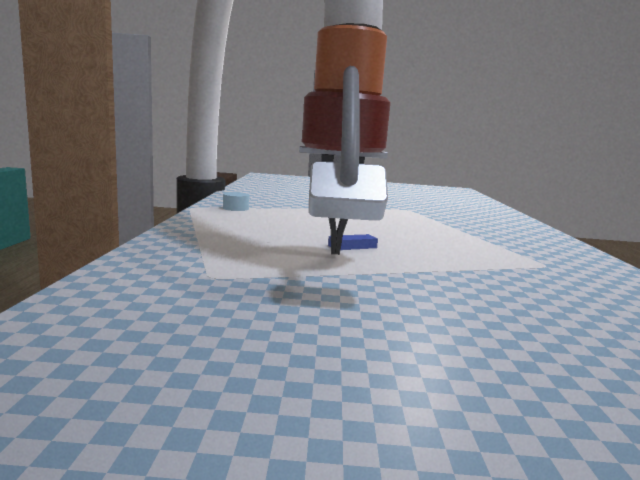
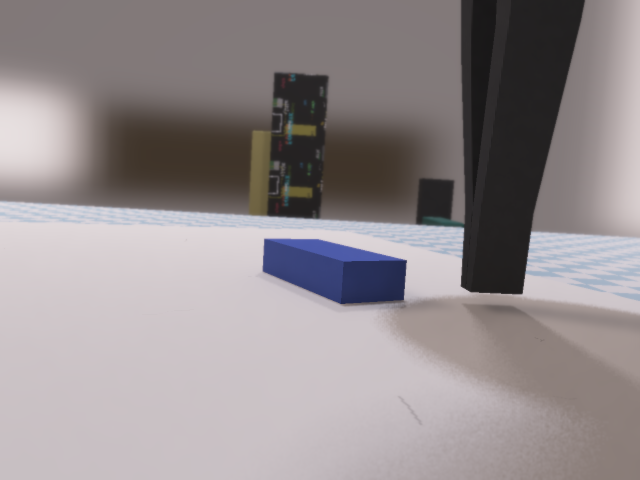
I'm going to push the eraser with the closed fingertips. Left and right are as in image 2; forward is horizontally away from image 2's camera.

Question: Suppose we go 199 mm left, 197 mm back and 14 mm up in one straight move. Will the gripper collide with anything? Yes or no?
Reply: No
